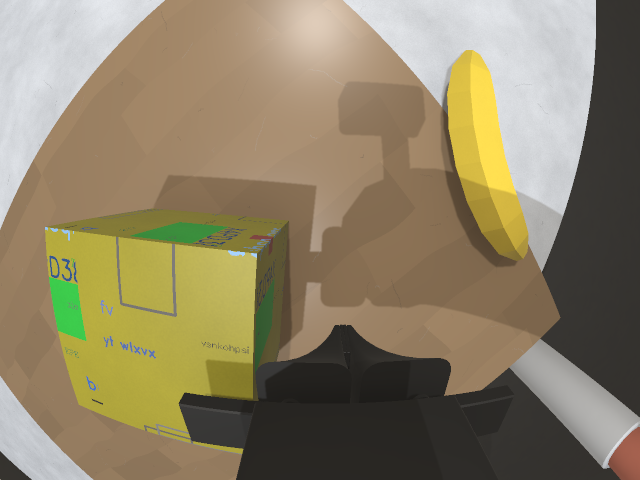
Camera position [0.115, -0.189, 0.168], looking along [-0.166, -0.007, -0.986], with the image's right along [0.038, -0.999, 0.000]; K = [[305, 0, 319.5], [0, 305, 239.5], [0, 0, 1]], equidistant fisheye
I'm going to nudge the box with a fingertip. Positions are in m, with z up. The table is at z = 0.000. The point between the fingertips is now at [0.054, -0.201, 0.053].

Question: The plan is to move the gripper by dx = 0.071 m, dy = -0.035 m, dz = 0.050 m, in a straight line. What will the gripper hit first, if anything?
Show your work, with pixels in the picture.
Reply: Path of the gripper's tip: [342, 338] to [510, 166]
Height above the table: 0.053 m to 0.102 m
Nothing is in the way.
Answer: Nothing

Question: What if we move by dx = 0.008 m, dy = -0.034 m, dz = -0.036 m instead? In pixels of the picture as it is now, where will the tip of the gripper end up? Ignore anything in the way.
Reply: [401, 294]

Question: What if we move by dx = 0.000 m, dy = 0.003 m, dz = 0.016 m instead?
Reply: [337, 358]
